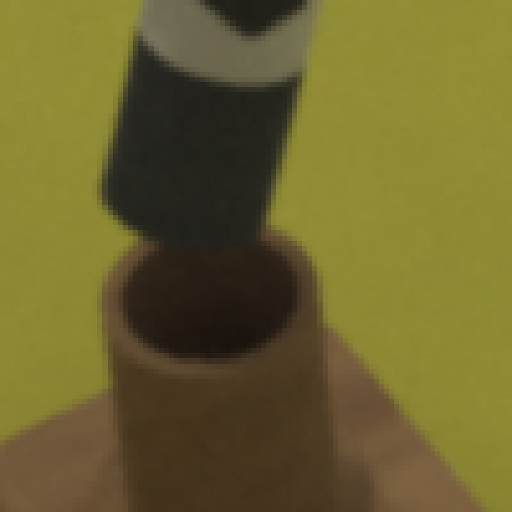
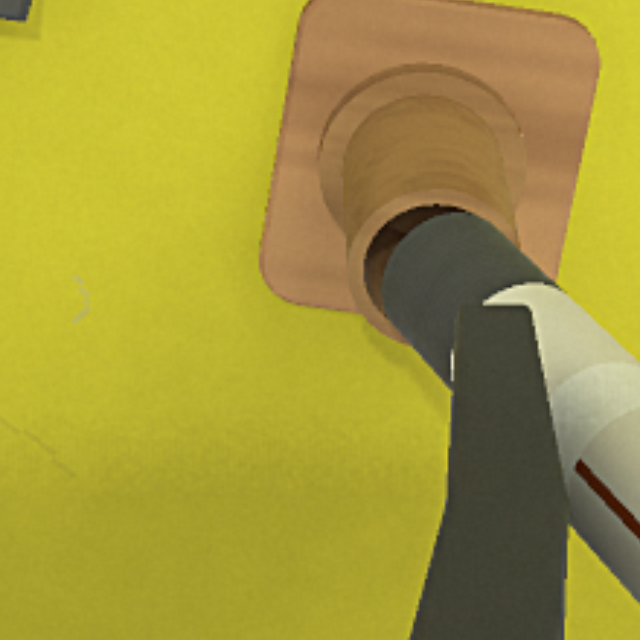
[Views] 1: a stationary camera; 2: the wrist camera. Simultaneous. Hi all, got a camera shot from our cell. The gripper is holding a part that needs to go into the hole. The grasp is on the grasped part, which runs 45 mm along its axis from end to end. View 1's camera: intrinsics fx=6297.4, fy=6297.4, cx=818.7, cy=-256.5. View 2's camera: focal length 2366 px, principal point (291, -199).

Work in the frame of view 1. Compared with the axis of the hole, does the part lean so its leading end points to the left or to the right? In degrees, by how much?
17° left

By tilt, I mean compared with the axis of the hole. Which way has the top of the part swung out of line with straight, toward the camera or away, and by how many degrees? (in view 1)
Away from the camera, 13°

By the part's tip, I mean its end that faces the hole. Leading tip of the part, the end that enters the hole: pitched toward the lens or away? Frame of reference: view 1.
Toward the lens

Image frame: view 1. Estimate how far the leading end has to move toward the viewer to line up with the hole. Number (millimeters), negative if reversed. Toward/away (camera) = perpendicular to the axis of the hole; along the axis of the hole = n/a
2

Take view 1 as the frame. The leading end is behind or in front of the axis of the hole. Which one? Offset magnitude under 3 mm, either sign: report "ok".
ok

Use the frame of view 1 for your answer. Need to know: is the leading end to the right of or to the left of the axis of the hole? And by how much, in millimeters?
1 mm left

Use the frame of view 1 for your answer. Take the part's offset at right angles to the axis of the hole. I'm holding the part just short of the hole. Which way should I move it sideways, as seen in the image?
Right.
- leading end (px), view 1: (182, 208)
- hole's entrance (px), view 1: (210, 295)
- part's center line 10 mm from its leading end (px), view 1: (215, 71)
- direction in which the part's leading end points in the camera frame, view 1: [-0.24, 0.86, 0.44]
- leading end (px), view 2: (444, 276)
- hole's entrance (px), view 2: (435, 270)
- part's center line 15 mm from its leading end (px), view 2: (535, 370)
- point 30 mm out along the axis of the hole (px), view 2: (462, 487)
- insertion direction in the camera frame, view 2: [0.00, -0.28, 0.96]
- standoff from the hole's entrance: 6 mm
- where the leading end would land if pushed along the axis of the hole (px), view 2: (439, 241)
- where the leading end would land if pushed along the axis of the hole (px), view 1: (189, 272)

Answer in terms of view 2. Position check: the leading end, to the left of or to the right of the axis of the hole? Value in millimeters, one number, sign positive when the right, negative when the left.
1

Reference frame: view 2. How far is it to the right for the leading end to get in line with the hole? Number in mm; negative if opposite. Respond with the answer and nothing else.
-1

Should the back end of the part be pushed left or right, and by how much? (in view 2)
Left, 21°

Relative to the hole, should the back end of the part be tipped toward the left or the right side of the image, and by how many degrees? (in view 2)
Toward the left side, 21 degrees
